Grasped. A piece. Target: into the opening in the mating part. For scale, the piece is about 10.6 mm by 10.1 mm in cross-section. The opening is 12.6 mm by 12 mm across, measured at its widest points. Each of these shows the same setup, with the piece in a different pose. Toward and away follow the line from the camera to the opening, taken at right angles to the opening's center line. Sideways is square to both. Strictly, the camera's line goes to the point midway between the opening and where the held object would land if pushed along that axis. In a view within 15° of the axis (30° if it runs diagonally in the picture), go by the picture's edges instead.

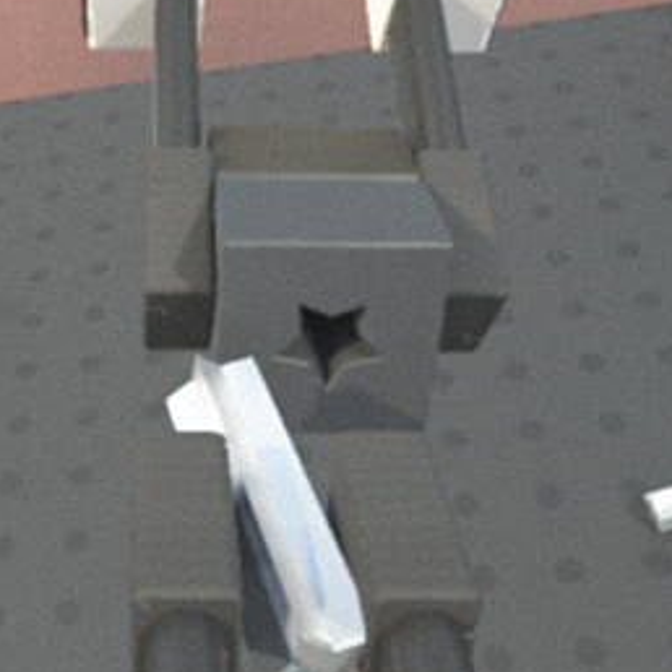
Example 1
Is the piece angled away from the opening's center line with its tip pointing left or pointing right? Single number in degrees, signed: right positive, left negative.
-10

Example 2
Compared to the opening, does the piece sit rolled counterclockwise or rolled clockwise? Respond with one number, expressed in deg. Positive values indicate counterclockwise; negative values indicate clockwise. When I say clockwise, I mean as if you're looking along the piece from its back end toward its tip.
-10
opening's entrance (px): (329, 343)
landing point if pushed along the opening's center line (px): (211, 348)
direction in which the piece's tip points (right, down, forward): [-0.19, -0.45, 0.88]

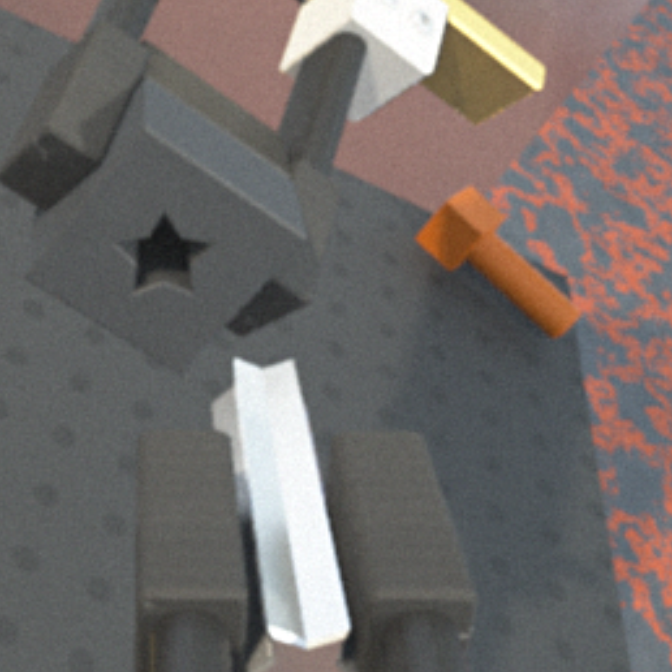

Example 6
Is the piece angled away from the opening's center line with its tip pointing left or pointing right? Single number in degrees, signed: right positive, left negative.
0

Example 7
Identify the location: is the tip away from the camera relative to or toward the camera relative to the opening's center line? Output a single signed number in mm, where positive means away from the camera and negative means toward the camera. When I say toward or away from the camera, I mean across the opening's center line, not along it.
+4.4
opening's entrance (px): (163, 258)
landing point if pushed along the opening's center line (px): (243, 280)
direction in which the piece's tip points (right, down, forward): [-0.01, -0.42, 0.91]

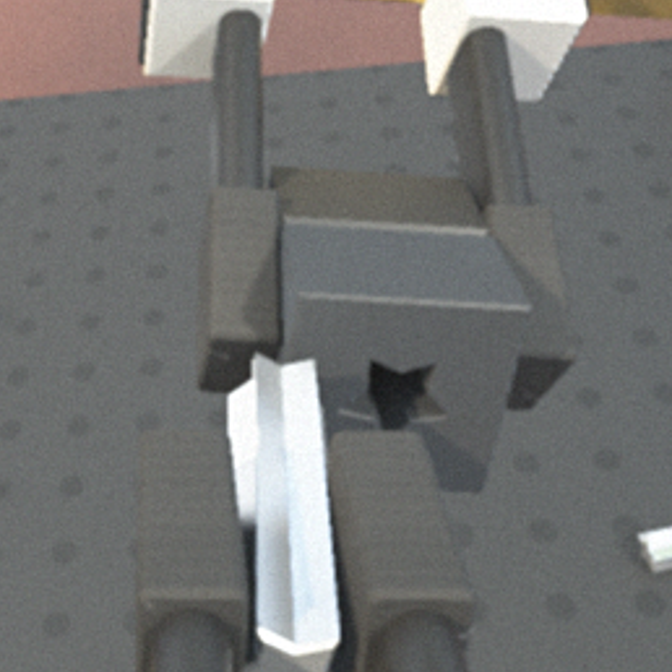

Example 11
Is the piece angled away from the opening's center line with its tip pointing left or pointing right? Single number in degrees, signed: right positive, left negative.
+4

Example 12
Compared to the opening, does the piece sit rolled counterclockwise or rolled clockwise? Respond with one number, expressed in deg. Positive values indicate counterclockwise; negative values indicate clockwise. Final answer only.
-2

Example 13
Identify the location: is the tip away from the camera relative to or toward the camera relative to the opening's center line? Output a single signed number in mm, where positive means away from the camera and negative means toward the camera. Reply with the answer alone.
-7.3
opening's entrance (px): (396, 399)
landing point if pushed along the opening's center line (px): (275, 373)
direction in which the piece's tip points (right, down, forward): [0.06, -0.44, 0.89]

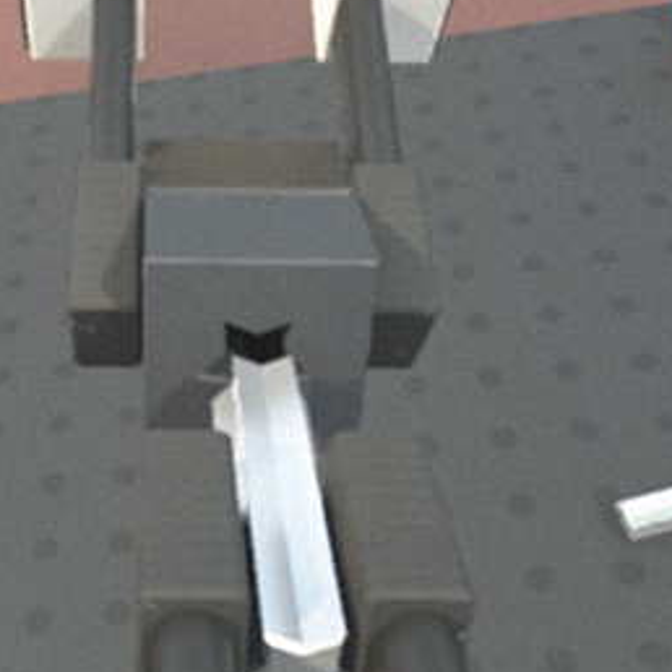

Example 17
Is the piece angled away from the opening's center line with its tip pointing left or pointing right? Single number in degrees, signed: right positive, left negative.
0

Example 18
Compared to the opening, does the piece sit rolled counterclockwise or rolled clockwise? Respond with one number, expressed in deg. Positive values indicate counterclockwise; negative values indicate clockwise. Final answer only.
0

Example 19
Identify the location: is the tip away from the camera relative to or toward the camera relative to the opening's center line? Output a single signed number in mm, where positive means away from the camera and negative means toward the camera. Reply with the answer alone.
0.0
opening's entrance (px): (255, 361)
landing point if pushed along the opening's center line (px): (255, 361)
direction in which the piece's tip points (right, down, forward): [-0.01, -0.45, 0.89]

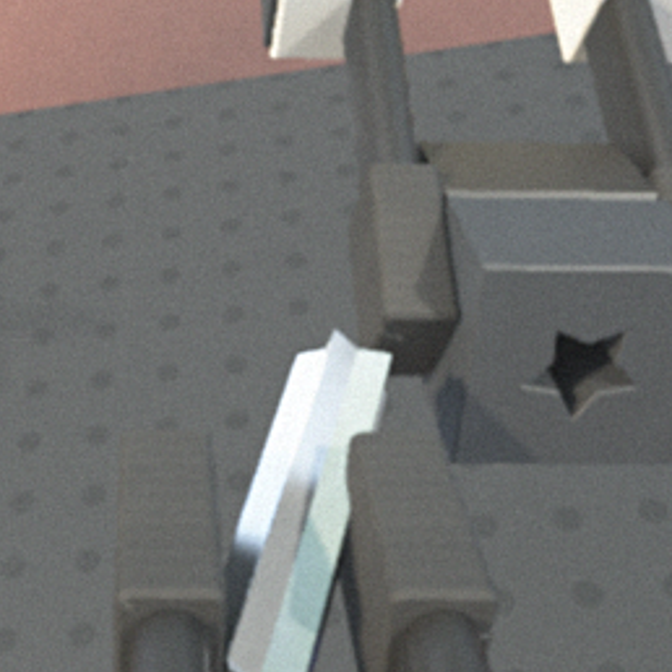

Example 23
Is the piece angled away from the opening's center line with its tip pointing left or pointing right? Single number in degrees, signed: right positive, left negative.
+24

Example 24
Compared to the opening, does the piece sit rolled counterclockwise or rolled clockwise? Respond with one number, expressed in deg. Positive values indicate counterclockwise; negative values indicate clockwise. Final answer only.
-17

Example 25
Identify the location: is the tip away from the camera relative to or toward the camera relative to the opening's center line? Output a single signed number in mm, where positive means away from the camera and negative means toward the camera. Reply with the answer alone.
-13.8
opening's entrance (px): (582, 371)
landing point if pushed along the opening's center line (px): (346, 354)
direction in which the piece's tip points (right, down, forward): [0.33, -0.61, 0.72]

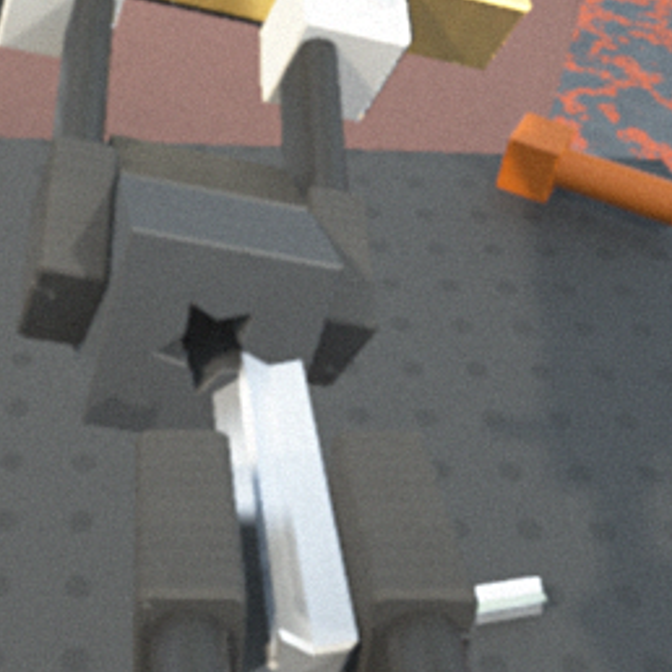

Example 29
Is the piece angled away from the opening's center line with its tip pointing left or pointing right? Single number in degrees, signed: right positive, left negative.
+7

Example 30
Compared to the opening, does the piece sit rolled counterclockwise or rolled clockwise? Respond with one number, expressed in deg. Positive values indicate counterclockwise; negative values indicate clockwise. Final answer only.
+3
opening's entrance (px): (210, 347)
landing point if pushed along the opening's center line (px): (245, 339)
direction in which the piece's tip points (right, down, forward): [-0.01, -0.45, 0.89]

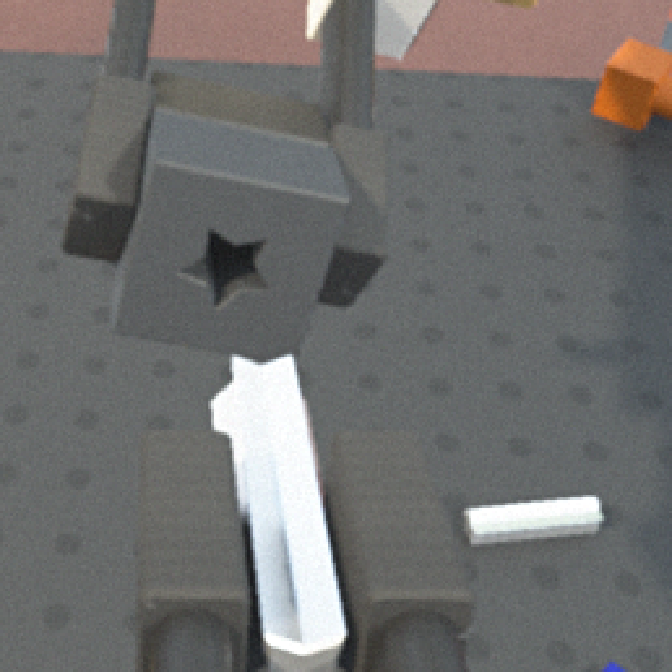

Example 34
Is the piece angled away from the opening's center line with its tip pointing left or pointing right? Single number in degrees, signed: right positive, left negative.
0

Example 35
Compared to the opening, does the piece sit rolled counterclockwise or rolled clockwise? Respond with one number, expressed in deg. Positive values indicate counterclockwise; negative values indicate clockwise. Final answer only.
+12

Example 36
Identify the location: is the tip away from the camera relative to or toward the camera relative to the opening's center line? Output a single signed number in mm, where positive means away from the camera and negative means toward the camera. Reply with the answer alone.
-0.4
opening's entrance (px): (228, 269)
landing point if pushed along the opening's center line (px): (241, 264)
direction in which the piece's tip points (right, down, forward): [-0.01, -0.45, 0.89]

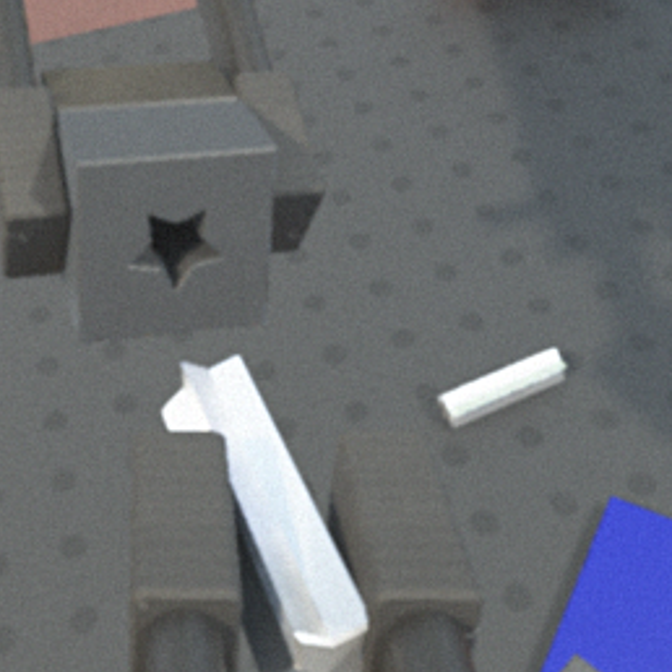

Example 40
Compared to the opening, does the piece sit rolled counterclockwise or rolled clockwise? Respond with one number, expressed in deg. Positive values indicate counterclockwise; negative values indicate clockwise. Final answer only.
0

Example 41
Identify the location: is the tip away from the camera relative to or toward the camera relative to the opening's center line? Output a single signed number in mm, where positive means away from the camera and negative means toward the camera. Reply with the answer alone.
+1.7
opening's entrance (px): (176, 248)
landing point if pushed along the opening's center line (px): (155, 269)
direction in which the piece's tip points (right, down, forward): [-0.22, -0.43, 0.88]
